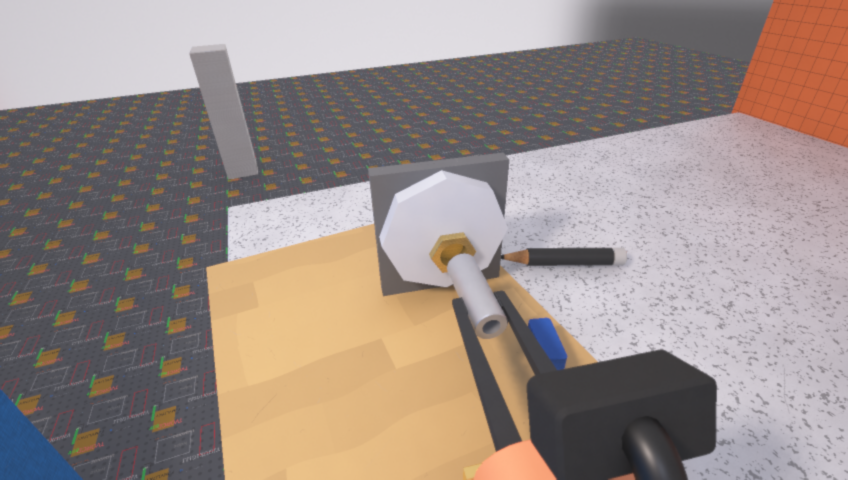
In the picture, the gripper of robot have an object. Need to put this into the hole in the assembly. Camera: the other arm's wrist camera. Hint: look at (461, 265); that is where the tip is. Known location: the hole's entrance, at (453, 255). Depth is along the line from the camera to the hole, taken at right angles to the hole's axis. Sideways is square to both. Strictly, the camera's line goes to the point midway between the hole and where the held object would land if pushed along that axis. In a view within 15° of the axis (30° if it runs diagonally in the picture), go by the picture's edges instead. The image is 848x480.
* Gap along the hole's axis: 22.3 mm
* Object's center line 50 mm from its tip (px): (483, 311)
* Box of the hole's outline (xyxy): [440, 243, 467, 266]
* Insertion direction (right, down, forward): [-0.21, -0.55, 0.81]
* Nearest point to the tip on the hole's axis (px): (461, 272)
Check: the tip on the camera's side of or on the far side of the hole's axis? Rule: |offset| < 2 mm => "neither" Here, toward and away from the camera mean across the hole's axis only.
Camera's side
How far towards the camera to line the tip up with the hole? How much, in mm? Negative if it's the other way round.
-6.2
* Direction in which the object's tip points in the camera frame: [-0.22, -0.54, 0.81]
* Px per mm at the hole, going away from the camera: 1.0
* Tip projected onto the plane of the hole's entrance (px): (453, 248)
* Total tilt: 0.7°
